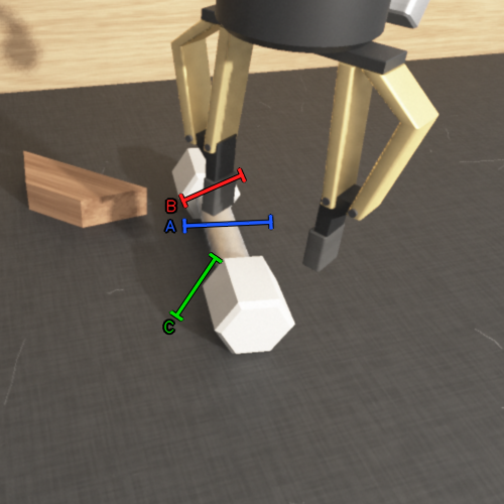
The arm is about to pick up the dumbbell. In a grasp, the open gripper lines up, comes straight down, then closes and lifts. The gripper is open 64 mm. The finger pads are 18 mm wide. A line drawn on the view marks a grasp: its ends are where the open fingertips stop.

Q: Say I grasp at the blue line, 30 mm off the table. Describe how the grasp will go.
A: It slips out of the fingers as they lift.
